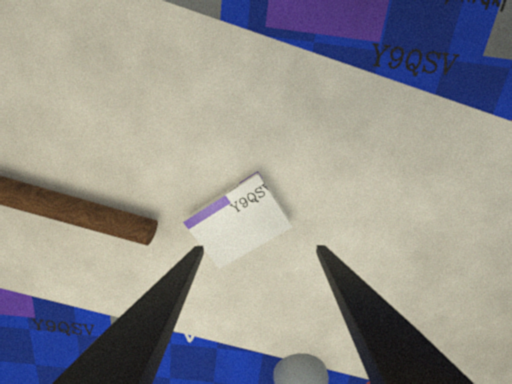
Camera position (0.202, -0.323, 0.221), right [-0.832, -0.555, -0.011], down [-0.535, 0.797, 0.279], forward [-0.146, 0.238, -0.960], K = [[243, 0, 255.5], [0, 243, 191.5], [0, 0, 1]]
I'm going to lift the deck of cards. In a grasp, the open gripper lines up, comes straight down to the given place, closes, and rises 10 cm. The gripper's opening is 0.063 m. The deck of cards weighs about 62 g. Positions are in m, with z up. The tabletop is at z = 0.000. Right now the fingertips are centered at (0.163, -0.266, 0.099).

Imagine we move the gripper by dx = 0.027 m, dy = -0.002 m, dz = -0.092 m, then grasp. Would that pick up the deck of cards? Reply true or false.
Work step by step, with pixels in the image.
Open fingertips: (201, 181) and (270, 180)
Their height above the table: 0.007 m
Way in: clear.
The fingers overlap it by 0.009 m from their tips.
They meet a corner or a slope.
That's too steep for friction to hold.
Answer: false

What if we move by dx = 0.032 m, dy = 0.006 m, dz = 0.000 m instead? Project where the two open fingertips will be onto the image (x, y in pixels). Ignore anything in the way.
(147, 227) and (262, 227)

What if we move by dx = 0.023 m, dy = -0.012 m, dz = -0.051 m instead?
(200, 187) and (285, 186)

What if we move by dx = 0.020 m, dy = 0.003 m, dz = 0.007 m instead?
(165, 241) and (284, 240)

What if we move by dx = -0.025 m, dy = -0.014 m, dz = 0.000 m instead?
(255, 252) and (367, 252)

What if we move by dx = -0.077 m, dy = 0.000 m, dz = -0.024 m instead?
(306, 287) and (396, 287)

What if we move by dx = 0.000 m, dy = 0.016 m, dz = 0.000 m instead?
(189, 270) and (298, 269)

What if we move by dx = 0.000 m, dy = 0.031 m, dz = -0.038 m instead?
(193, 255) and (278, 254)

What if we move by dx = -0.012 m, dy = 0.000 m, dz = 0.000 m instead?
(222, 259) and (333, 259)
